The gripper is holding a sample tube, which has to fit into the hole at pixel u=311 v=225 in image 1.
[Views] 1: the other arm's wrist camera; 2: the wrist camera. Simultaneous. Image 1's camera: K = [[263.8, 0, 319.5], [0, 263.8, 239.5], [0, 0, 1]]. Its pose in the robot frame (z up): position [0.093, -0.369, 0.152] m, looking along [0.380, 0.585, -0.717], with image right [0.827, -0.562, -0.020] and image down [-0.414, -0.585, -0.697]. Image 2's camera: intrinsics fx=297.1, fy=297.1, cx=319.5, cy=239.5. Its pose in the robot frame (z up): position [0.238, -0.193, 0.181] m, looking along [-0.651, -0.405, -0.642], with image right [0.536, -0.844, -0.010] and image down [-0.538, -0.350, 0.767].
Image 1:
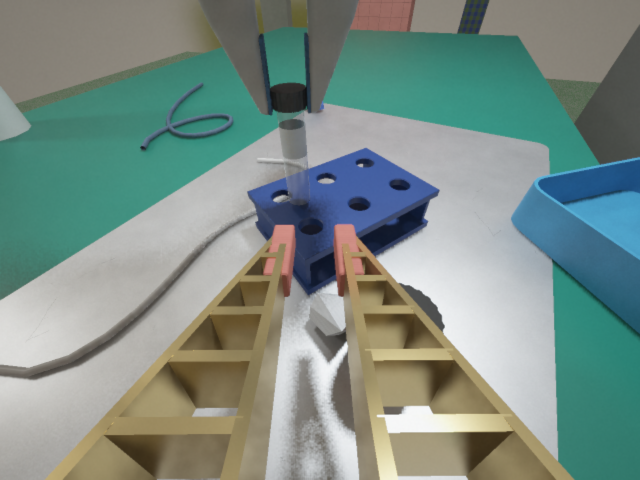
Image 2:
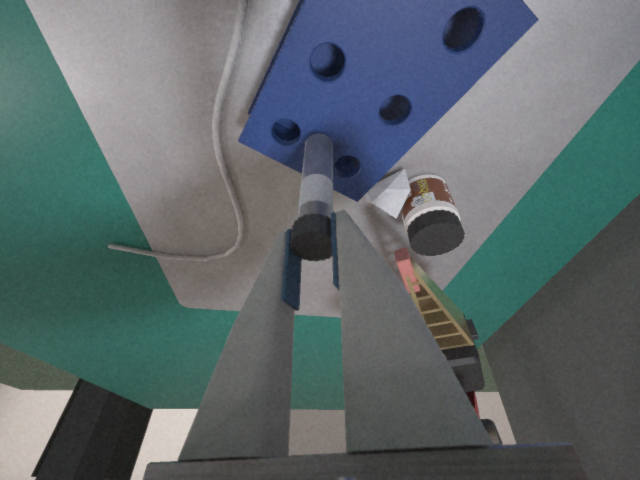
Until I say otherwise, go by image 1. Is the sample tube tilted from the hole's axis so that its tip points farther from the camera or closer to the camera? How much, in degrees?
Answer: Closer, 1 degree

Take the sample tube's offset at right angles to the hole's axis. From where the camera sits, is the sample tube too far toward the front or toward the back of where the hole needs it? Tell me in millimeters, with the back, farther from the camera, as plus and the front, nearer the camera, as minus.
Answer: +22.9 mm

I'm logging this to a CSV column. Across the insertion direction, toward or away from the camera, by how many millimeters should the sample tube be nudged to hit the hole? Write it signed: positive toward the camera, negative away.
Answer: 22.9

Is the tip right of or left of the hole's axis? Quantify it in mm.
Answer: Left, 6.2 mm

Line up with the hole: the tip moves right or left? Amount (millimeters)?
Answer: Right, 6.2 mm
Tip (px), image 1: (299, 199)
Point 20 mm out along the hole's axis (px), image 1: (309, 200)
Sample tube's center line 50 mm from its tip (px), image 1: (292, 127)
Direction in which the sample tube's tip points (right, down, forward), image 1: [0.03, 0.70, 0.71]
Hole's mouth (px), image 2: (347, 167)
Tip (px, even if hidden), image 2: (318, 145)
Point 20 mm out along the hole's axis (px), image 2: (348, 190)
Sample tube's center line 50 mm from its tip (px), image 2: (315, 211)
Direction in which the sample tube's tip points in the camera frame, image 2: [0.02, -0.76, 0.65]
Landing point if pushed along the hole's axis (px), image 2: (319, 141)
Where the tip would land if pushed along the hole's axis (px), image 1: (300, 204)

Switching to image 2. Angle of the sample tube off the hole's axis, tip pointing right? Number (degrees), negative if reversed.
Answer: 1
